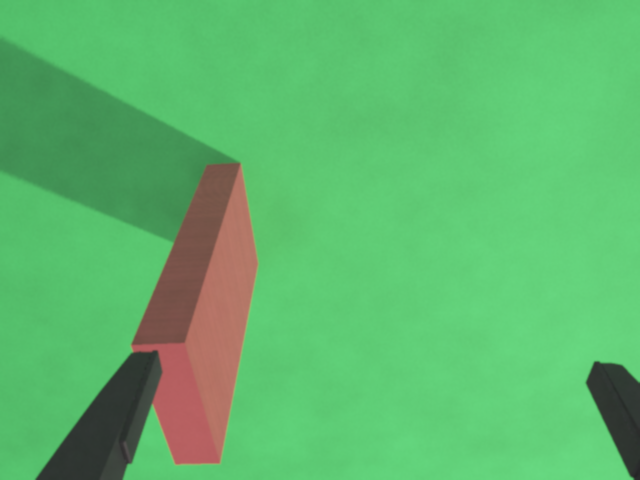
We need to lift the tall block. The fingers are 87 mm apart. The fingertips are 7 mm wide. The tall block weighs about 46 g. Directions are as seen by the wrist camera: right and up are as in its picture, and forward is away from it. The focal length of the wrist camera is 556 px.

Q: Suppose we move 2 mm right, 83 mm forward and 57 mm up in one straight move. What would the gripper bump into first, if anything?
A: The tall block

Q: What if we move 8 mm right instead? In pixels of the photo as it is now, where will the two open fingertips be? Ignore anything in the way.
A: [198, 358] and [626, 369]

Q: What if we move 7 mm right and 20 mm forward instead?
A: [214, 342] and [577, 351]

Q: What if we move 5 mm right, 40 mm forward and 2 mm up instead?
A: [221, 323] and [539, 330]

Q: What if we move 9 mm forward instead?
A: [173, 351] and [568, 361]

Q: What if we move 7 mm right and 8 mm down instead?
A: [193, 400] and [621, 411]

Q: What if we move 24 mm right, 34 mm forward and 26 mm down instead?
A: [288, 431] and [619, 440]

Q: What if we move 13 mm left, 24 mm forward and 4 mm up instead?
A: [135, 323] and [486, 332]
